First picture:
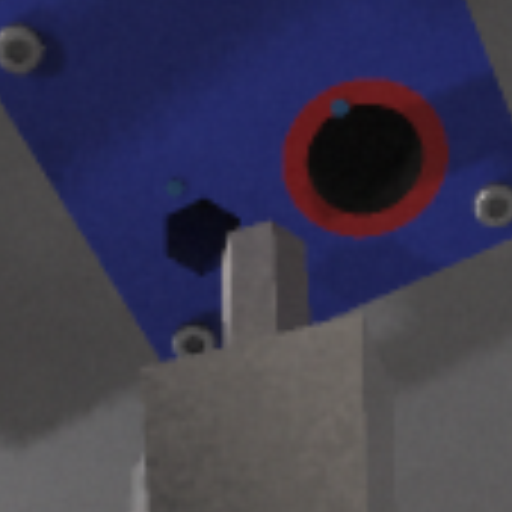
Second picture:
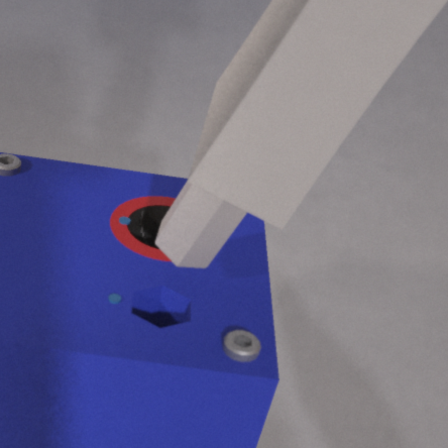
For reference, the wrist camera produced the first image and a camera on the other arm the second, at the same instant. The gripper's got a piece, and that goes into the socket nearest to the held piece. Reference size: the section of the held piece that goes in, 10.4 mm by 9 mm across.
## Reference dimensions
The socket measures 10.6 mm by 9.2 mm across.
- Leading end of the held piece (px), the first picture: (263, 250)
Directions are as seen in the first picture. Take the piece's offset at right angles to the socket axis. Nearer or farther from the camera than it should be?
nearer
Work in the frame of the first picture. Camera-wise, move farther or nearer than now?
Farther
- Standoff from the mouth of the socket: 6.8 mm
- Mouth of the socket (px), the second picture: (161, 306)
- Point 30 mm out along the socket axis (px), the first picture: (200, 357)
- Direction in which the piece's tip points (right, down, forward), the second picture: [-0.38, 0.56, 0.73]
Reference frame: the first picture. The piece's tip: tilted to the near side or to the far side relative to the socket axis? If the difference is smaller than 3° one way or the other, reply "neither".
Near side
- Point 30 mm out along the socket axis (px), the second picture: (195, 132)
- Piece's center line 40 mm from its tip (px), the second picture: (327, 34)
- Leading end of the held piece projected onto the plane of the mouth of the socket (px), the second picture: (175, 280)
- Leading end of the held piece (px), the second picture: (182, 246)
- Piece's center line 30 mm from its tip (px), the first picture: (271, 450)
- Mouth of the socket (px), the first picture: (202, 237)
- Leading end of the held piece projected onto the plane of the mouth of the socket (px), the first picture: (261, 226)
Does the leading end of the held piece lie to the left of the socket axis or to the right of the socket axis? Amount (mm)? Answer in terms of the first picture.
Right, 7.3 mm
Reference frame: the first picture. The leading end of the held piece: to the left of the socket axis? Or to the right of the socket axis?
Right
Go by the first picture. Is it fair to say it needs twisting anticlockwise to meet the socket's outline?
Yes
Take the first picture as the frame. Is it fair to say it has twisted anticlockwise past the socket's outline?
No
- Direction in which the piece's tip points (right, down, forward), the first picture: [-0.01, -0.81, 0.59]
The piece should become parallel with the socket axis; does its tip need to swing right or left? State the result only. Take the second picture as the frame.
Right
